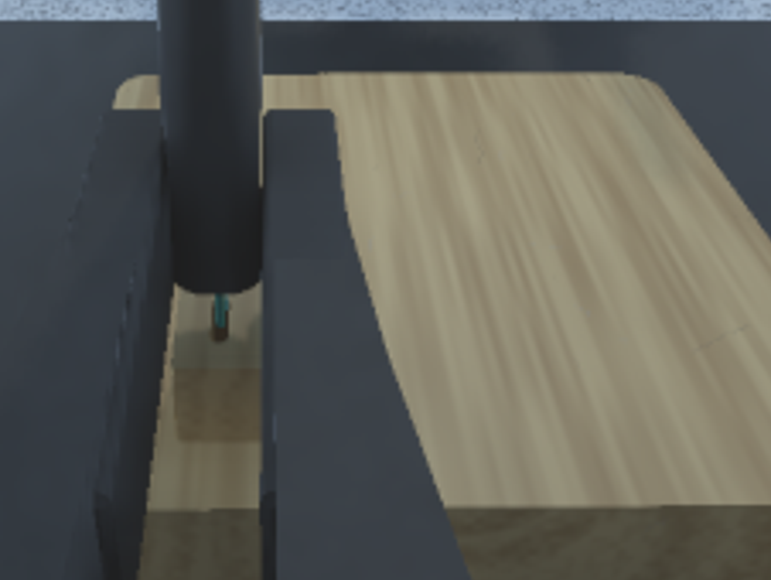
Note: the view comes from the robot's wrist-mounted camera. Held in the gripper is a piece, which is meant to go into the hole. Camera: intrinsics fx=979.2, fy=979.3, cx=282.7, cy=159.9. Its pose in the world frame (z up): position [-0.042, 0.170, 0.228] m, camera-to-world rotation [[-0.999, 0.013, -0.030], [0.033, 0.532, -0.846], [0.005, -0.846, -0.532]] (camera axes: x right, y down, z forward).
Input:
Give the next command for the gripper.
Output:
It's lined up and straight, so slide it straight in.
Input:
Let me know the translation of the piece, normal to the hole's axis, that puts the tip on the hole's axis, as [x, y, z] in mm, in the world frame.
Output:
[0.2, 0.2, 0.0]
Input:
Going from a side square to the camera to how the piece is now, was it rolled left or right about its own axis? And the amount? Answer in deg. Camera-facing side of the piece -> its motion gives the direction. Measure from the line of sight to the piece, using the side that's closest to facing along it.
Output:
3.7 degrees left
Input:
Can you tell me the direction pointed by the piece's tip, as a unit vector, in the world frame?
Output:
[0.00, 0.00, -1.00]
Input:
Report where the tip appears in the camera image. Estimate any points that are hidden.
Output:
(221, 308)
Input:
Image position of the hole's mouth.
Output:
(220, 319)
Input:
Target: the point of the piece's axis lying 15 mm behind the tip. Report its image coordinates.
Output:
(216, 155)
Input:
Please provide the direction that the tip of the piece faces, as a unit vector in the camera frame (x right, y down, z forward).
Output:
[0.00, 0.85, 0.53]
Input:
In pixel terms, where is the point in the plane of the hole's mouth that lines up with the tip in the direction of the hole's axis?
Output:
(222, 318)
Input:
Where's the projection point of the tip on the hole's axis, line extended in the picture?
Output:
(219, 309)
